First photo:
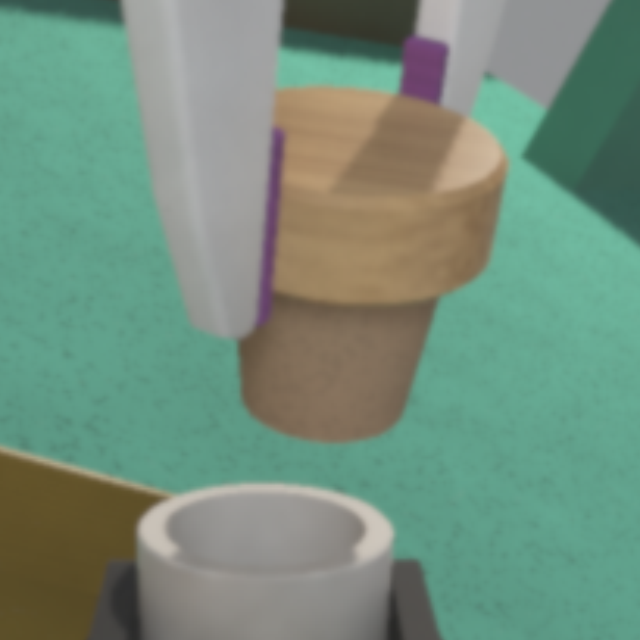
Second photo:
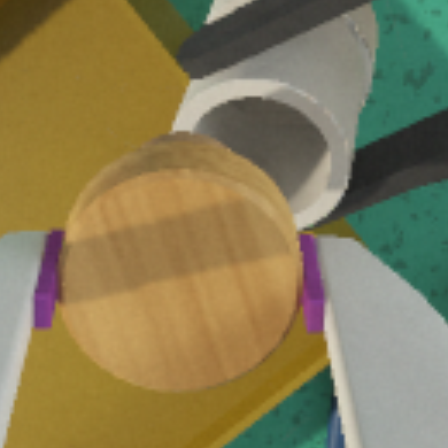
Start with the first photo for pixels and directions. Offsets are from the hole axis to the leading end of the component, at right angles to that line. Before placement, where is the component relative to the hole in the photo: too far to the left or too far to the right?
It's too far to the right.

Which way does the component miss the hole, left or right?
right

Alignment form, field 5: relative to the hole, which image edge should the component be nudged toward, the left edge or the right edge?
Left edge

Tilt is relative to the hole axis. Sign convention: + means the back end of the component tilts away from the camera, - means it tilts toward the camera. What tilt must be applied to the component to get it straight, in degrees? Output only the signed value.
+14

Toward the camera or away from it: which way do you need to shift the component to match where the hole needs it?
Toward

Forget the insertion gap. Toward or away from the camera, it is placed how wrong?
Too far away from the camera

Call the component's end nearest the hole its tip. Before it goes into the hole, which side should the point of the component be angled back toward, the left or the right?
It should be angled back toward the right.

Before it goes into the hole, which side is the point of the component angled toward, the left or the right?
It's angled toward the left.

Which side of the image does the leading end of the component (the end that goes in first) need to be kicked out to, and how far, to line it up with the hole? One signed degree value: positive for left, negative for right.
-4°
